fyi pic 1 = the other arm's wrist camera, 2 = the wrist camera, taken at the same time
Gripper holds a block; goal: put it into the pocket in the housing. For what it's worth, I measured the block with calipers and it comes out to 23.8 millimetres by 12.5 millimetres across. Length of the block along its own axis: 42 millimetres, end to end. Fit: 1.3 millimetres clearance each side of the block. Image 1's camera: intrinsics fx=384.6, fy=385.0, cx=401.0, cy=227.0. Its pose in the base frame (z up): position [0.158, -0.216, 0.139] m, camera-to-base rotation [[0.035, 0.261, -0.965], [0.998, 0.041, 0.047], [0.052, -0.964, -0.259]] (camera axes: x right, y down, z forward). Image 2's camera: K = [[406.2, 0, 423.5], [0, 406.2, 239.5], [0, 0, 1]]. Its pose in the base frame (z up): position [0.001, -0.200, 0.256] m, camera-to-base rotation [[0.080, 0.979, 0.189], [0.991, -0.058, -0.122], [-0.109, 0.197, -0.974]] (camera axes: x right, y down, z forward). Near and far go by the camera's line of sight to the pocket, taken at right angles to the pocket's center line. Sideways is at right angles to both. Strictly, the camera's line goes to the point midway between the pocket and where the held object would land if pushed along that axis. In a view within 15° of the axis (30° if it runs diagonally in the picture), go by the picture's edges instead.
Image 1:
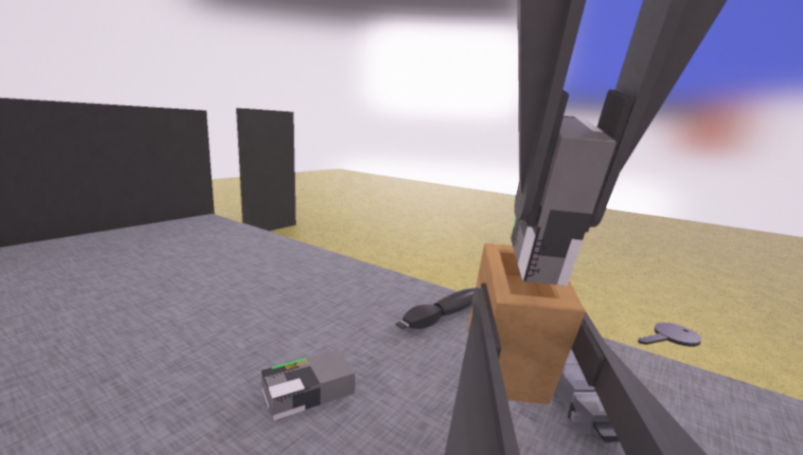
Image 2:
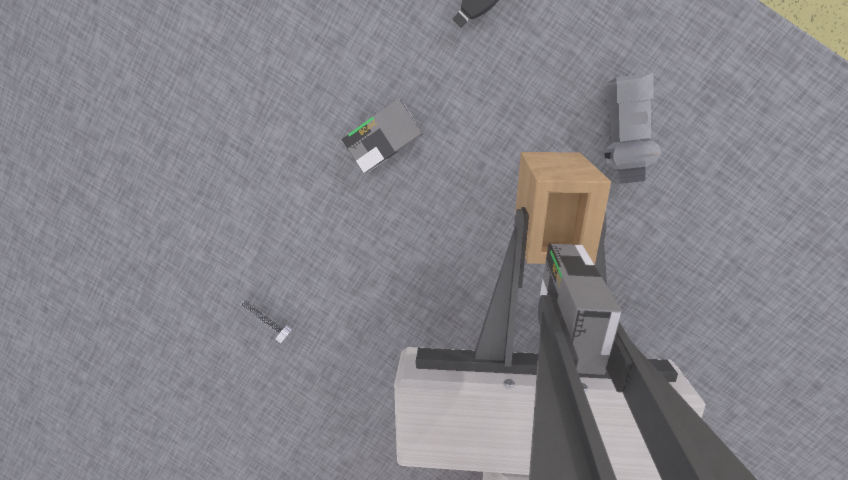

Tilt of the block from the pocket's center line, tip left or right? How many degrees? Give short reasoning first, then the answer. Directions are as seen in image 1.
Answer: Tip at (536, 261)
30 mm back along its center line: (561, 170)
If it were straight, that would be at (561, 170)
The difference has a component of 0.0 px right
At about 3.89 px/mm, that's 0.0 / 3.89 = 0.0 mm
Its back end leans asin(0.0 / 30) = 0° that way
Final answer: 0 degrees
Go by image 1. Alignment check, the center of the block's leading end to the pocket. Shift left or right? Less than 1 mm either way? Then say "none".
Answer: left
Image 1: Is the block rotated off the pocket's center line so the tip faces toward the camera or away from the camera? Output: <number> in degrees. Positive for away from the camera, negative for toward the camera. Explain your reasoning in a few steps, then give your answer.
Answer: If it were straight, the block would be seen about 59° from end-on
It's seen about 59° from end-on
Its back end leans 59 - 59 = 0°
Final answer: 0
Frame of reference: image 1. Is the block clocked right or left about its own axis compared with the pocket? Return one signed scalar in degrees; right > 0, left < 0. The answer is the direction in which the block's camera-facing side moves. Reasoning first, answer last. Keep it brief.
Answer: Across its tip, its midline runs from (515, 258) to (556, 263)
Matched to the pocket, that would run from (516, 259) to (556, 262)
So it's rolled about 1° left
Final answer: -1
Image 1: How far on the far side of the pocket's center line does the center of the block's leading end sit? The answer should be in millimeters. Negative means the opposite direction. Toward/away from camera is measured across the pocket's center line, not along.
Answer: -14.0
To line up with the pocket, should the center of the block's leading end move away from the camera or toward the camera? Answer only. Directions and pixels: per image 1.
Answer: away
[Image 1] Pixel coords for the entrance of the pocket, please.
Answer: (525, 271)
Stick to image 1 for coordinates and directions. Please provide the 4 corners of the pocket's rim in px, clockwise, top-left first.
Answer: (499, 250), (538, 253), (556, 297), (511, 292)
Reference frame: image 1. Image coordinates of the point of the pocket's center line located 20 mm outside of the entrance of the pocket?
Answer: (539, 223)
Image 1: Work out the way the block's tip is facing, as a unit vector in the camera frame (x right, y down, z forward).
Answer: [-0.06, 0.87, 0.49]
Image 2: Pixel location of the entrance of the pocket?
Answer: (564, 224)
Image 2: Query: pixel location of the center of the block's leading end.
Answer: (560, 271)
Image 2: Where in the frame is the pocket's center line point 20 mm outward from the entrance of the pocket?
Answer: (577, 246)
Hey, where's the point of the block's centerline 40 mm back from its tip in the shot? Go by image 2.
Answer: (589, 338)
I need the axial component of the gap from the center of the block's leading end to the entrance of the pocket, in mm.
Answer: 13.8 mm
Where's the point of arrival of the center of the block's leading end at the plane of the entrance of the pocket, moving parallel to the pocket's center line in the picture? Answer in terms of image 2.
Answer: (552, 254)
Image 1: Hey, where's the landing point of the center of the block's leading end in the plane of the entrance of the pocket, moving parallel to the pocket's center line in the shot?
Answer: (526, 295)
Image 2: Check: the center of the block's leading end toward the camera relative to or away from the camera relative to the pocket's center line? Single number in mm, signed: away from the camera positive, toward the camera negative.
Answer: 10.7
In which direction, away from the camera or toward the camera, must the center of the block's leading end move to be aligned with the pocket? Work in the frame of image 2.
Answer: toward
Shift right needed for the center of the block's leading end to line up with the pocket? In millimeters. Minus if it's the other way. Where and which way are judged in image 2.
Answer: 9.3
